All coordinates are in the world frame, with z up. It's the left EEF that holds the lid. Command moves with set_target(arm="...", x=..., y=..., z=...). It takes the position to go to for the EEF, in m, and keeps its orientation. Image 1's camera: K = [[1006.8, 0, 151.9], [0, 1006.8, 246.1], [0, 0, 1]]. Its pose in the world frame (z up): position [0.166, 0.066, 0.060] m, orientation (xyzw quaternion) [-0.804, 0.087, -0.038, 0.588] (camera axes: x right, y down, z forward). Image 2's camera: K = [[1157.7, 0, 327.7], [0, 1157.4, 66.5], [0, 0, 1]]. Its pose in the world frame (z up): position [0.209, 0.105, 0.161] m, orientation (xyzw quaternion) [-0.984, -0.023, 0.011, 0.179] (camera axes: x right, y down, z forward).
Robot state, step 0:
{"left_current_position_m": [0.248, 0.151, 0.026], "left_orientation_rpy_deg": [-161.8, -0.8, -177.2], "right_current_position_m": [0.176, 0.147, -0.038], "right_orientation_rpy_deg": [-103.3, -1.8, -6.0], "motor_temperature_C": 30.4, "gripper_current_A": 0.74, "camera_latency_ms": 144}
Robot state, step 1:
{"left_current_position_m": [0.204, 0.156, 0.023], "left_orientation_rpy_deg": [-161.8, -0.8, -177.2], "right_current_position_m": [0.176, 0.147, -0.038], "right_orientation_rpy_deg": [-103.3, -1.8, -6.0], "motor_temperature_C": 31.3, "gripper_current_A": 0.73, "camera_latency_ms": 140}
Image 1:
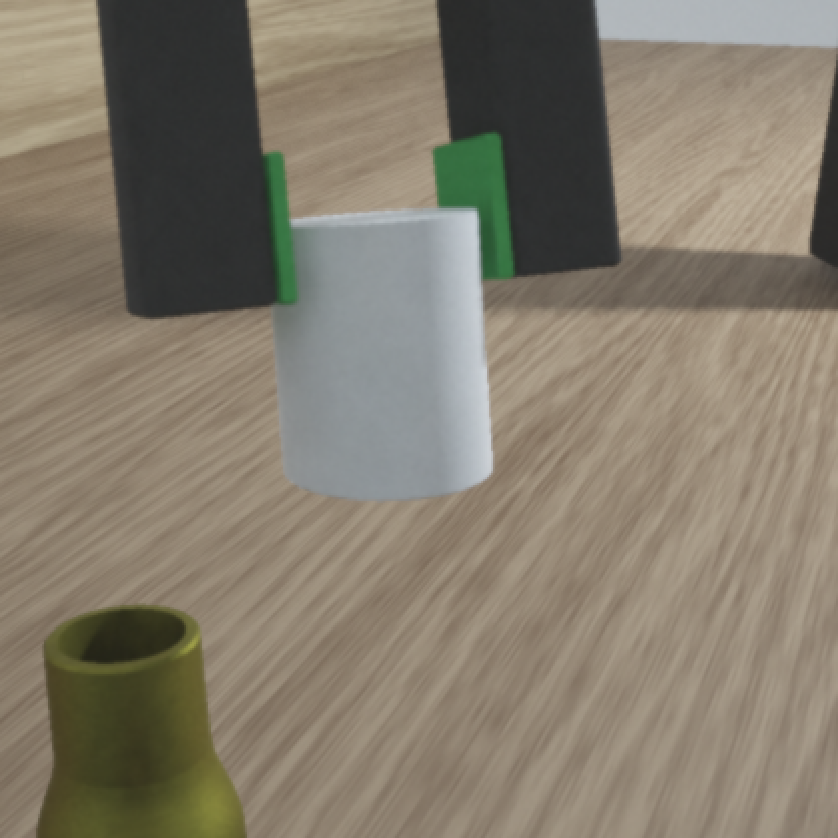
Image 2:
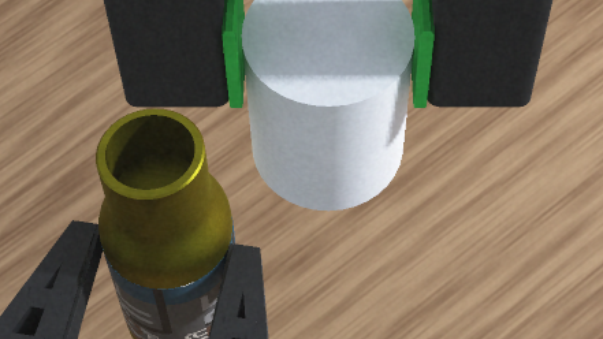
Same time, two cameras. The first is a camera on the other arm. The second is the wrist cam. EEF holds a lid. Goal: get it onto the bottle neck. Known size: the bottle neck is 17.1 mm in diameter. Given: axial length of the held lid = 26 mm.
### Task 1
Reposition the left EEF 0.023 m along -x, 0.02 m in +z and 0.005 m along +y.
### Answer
set_target(arm="left", x=0.181, y=0.161, z=0.043)

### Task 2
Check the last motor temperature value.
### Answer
31.3 C

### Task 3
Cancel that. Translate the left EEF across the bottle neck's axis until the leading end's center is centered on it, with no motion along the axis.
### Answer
set_target(arm="left", x=0.176, y=0.164, z=0.021)
